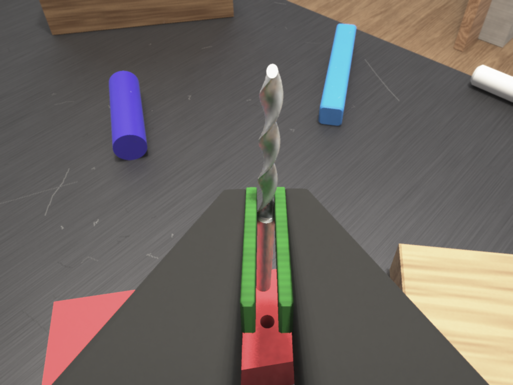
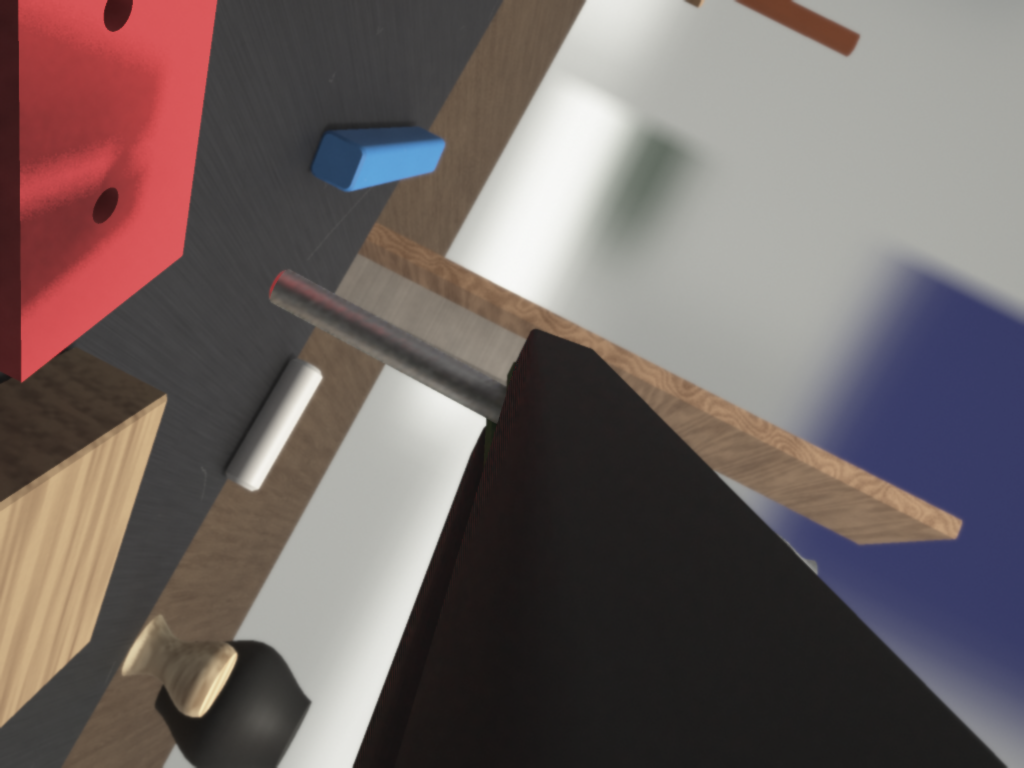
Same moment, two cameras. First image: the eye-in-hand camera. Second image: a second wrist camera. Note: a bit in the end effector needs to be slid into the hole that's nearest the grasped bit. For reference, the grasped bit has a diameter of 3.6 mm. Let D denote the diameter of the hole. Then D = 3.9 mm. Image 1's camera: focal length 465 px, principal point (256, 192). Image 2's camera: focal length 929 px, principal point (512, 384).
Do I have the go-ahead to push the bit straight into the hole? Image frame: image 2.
No. Move the bit 1 mm toward the bottom of the picture. Then push it straight in.
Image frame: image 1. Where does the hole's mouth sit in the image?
(267, 321)
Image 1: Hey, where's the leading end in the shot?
(263, 285)
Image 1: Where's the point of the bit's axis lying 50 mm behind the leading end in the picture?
(270, 117)
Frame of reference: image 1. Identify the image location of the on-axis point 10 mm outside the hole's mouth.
(267, 303)
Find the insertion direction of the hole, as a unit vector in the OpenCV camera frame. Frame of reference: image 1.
[0.02, 0.66, 0.75]
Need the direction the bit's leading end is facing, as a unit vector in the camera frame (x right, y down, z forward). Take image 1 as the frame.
[-0.01, 0.67, 0.74]
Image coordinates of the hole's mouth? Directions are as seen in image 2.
(105, 205)
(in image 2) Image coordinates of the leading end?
(277, 284)
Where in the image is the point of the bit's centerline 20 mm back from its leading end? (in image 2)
(460, 383)
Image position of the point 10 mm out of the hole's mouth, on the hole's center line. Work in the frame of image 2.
(197, 252)
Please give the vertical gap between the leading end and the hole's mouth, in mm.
18 mm
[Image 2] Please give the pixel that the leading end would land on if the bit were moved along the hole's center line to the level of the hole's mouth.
(107, 197)
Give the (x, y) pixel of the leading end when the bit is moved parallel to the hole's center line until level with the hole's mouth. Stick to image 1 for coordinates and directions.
(263, 321)
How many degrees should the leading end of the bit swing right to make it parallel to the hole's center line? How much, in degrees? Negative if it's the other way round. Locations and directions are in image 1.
2
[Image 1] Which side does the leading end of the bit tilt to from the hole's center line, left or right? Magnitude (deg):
Left, 2°
